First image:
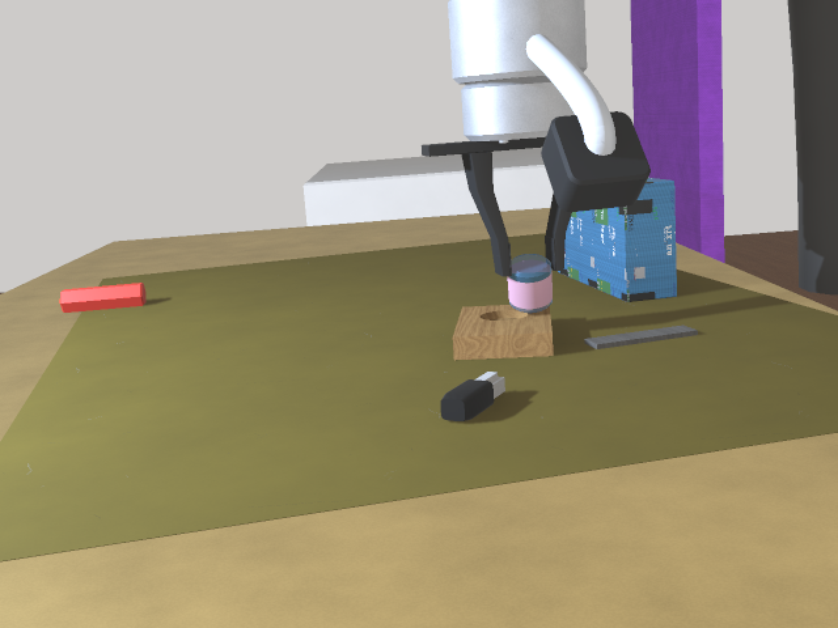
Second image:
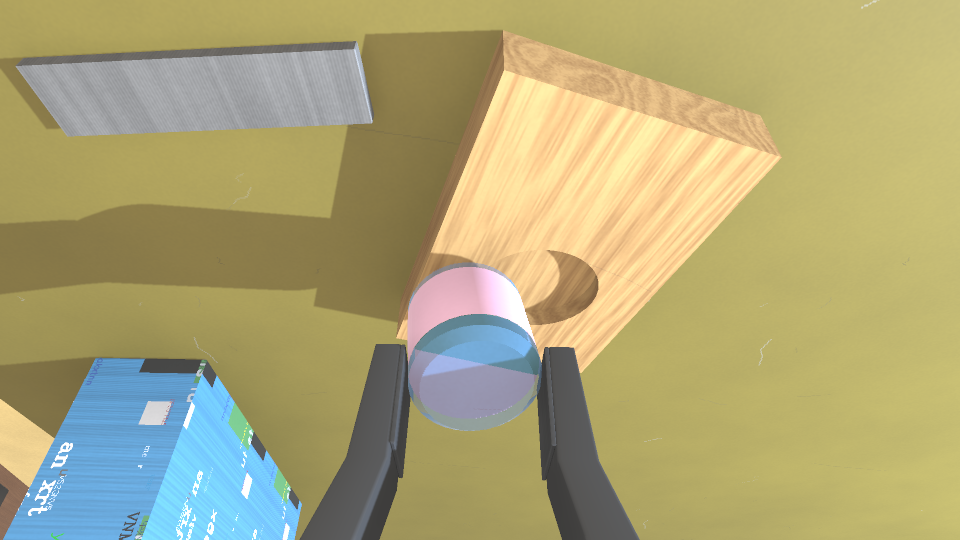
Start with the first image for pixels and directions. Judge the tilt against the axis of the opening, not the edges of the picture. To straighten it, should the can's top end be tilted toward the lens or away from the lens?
Away from the lens, 22 degrees.
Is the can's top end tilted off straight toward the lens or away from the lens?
Toward the lens, 22 degrees.
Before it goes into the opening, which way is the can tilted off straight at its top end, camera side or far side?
Camera side
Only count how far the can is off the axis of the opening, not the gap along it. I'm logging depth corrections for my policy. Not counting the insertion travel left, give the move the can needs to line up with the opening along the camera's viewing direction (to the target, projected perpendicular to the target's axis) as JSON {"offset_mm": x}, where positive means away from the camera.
{"offset_mm": -4.4}
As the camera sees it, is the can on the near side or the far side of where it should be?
the far side
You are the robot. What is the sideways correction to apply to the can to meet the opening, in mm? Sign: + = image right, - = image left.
-16.1 mm
